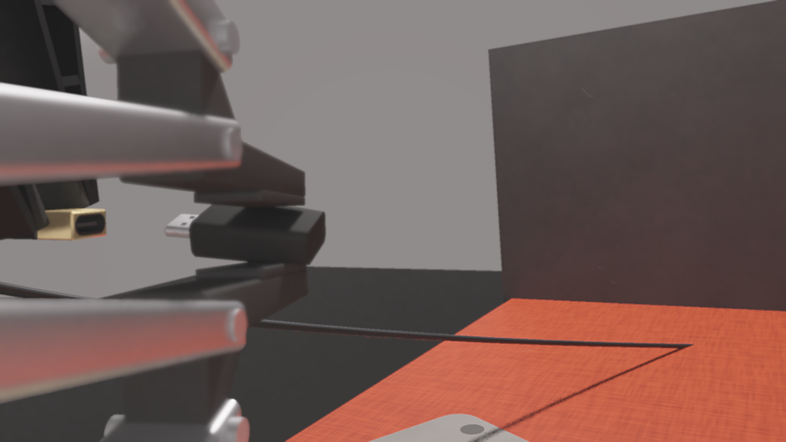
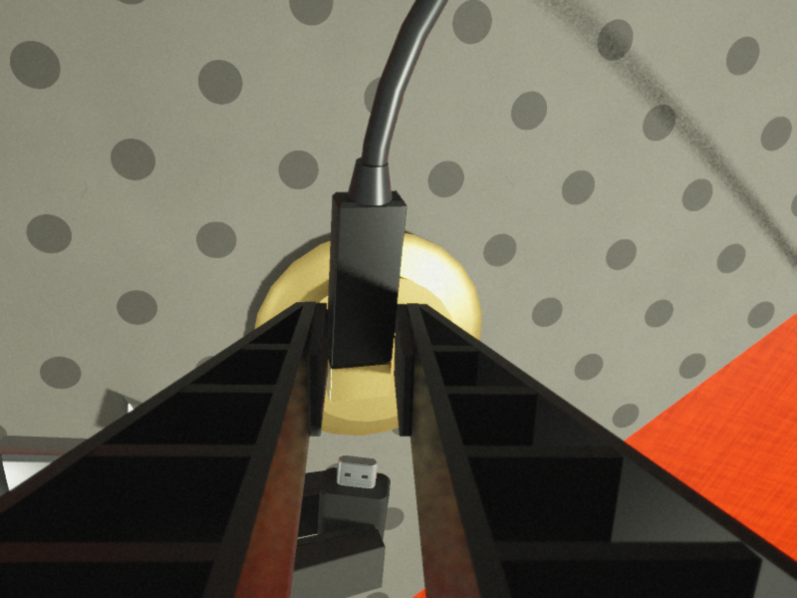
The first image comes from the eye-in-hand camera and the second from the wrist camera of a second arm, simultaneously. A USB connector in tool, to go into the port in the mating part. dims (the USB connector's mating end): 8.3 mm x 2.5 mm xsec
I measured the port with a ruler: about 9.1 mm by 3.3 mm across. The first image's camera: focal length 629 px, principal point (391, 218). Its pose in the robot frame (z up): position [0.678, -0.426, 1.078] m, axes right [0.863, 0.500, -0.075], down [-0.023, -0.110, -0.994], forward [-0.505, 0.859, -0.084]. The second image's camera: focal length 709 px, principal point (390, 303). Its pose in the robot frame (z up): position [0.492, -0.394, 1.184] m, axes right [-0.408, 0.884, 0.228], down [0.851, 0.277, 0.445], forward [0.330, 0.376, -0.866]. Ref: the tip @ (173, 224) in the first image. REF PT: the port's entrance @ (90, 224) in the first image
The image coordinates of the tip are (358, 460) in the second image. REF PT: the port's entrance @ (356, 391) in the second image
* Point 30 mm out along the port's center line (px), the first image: (223, 226)
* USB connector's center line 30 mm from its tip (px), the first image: (311, 237)
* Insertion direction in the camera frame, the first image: [-0.99, -0.01, 0.16]
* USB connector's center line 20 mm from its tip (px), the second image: (351, 522)
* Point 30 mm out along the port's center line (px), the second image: (348, 501)
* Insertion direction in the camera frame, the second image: [0.08, -0.86, -0.51]
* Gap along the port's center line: 18.3 mm
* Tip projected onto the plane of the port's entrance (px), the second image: (363, 390)
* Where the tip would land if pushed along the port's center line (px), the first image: (94, 223)

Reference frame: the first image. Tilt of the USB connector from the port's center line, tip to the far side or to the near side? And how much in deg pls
0°

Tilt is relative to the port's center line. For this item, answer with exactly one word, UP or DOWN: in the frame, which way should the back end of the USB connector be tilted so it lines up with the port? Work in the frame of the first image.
UP

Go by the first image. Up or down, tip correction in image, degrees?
Down 4°

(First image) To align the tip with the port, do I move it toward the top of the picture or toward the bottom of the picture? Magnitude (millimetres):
Down, 0.2 mm

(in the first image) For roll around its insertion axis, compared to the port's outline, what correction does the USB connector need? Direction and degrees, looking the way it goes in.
Clockwise 19°

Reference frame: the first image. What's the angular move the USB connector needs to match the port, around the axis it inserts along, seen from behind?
19 degrees clockwise

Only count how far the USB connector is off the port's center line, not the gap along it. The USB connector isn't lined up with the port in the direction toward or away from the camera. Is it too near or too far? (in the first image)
Too far

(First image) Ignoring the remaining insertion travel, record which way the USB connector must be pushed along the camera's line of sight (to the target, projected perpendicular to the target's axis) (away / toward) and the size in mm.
Toward, 1.4 mm

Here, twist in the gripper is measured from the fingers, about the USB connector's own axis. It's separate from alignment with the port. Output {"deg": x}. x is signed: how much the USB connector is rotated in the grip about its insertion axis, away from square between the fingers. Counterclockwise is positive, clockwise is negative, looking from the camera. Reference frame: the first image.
{"deg": 23}

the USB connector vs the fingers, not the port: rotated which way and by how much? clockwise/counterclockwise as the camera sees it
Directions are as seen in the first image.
counterclockwise, 23°

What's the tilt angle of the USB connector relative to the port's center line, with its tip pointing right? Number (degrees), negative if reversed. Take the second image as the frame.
1
